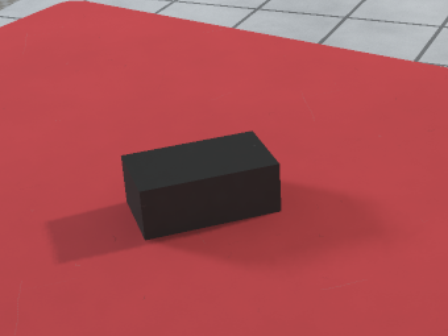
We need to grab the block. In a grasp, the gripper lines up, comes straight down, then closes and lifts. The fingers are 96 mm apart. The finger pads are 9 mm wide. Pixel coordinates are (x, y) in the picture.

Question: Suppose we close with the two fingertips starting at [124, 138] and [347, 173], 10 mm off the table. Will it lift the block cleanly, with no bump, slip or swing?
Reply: No
